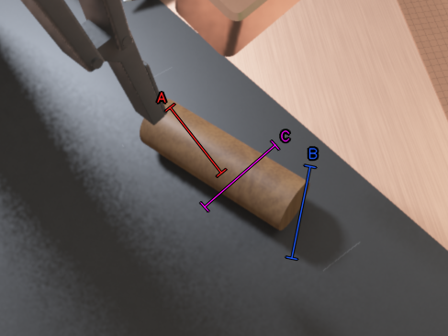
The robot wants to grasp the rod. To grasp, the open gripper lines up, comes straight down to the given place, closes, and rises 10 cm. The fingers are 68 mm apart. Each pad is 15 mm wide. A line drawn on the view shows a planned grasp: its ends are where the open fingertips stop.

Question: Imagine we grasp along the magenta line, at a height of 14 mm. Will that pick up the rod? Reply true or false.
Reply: true
